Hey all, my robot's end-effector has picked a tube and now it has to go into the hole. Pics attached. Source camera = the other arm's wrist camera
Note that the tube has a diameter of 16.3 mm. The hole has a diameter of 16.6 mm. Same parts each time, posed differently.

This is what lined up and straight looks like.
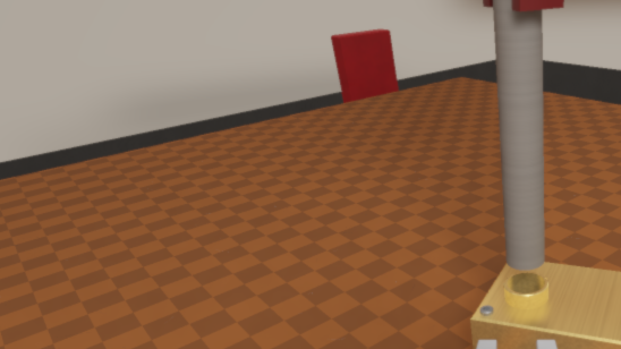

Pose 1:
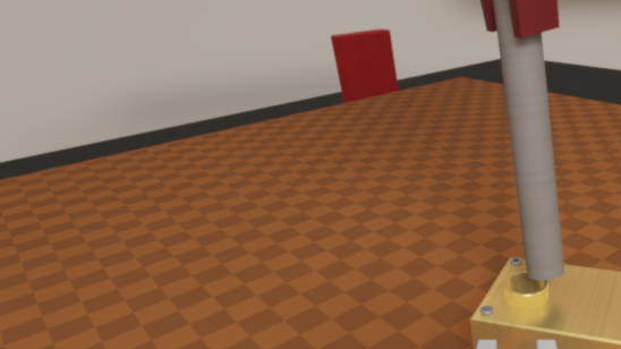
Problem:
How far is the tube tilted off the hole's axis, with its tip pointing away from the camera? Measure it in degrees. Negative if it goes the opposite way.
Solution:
-10

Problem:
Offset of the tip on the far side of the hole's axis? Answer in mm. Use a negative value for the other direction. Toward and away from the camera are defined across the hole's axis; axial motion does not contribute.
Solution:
0.5
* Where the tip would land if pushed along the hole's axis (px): (545, 281)

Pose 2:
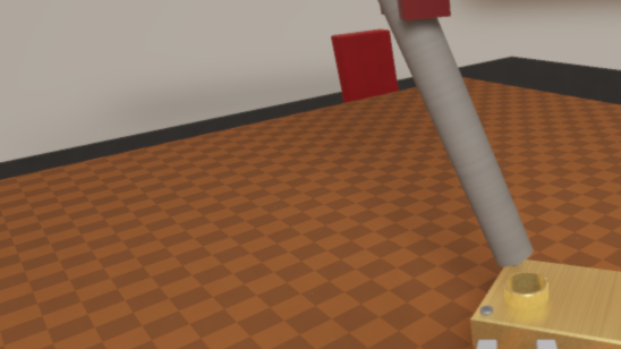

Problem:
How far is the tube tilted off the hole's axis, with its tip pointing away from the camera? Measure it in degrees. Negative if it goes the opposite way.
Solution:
-4

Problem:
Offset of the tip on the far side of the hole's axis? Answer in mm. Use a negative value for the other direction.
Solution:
-2.3
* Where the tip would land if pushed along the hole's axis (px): (516, 286)
